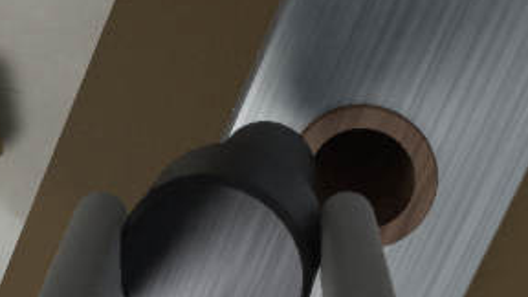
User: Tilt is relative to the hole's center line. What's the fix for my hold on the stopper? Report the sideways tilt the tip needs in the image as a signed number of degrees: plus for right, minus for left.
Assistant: -6°

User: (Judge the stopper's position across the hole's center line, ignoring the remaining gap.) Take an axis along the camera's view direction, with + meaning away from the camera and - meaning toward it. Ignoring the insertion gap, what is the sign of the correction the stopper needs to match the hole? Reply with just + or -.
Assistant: +

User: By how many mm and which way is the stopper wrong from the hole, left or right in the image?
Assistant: 14.7 mm left
